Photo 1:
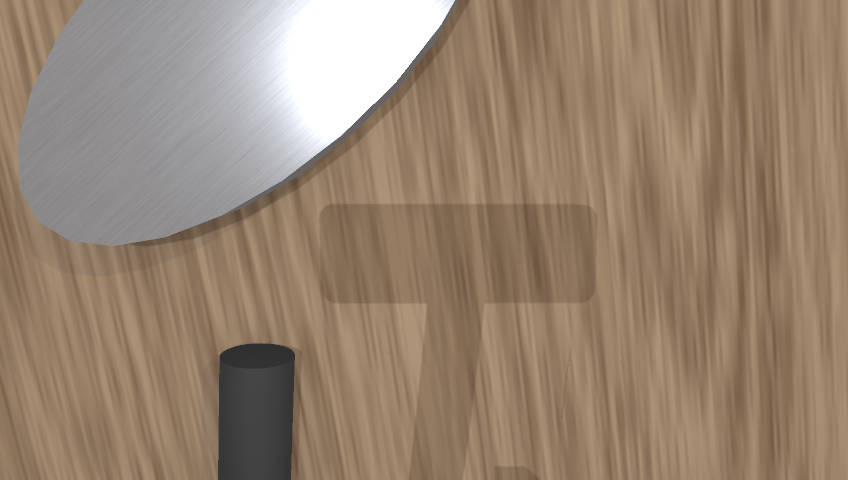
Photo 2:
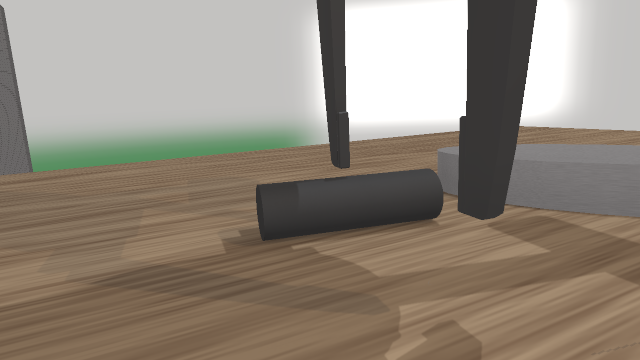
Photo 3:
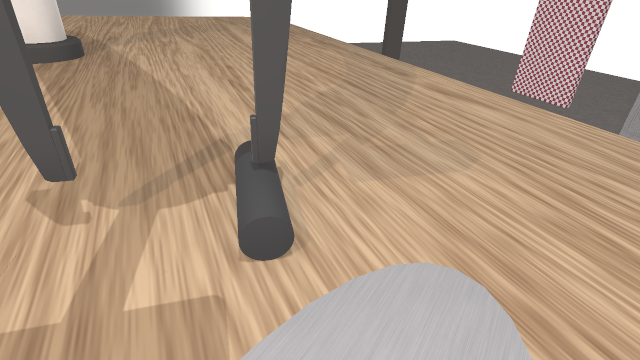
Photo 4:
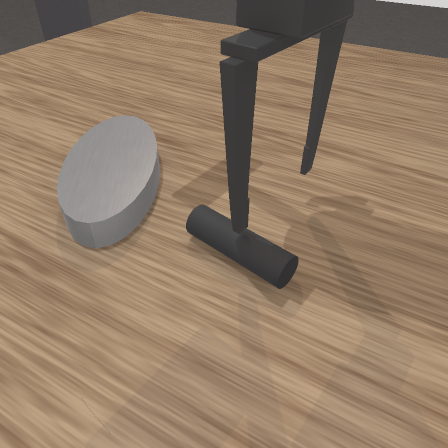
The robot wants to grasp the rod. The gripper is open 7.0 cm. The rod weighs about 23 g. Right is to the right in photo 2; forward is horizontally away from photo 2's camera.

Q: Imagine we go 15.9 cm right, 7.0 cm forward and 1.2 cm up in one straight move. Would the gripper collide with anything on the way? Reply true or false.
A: false
